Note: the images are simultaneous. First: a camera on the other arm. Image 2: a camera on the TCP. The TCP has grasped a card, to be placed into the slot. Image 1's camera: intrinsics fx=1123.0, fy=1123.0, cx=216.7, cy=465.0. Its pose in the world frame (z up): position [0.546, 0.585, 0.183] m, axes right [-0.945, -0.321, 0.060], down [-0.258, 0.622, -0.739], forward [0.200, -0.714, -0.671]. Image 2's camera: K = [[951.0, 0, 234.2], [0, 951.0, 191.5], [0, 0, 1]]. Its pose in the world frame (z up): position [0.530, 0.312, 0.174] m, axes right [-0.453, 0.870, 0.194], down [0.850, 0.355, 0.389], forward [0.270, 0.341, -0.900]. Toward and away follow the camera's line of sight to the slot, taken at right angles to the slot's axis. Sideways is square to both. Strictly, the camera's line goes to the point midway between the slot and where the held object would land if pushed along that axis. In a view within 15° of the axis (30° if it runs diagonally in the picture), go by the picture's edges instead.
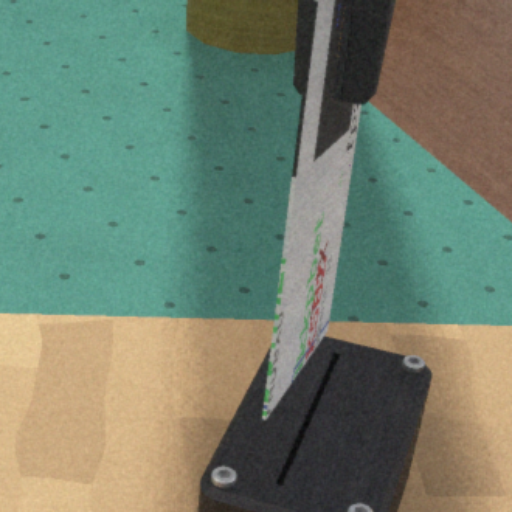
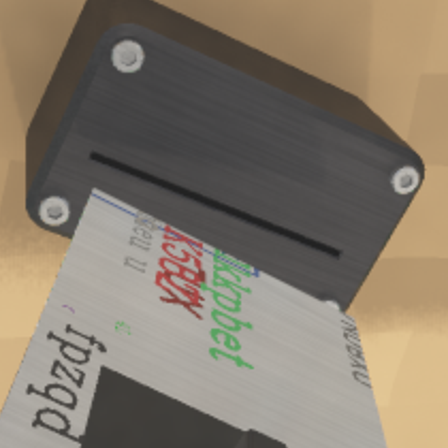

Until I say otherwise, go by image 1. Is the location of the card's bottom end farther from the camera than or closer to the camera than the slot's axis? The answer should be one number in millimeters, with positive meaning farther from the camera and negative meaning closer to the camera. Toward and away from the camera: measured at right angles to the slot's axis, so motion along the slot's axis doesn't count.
+0.1
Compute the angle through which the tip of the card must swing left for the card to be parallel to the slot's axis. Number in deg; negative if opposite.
0
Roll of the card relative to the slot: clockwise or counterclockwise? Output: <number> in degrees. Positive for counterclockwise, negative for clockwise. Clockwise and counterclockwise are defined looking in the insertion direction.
-1
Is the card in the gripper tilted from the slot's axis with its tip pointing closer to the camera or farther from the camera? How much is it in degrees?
12° closer
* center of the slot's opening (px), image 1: (310, 413)
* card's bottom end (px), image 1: (297, 372)
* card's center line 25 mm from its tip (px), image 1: (311, 273)
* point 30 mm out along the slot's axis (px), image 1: (325, 311)
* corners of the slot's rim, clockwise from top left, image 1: (334, 353), (339, 354), (282, 481), (277, 480)
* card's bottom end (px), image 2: (226, 256)
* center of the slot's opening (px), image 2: (222, 208)
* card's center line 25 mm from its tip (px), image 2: (224, 320)
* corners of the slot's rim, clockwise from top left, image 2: (97, 154), (337, 250), (334, 256), (94, 161)
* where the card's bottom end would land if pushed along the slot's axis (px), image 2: (214, 228)
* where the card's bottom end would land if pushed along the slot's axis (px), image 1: (292, 410)
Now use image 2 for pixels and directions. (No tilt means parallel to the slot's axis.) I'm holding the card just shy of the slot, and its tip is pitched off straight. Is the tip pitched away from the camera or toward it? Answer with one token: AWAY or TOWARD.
AWAY
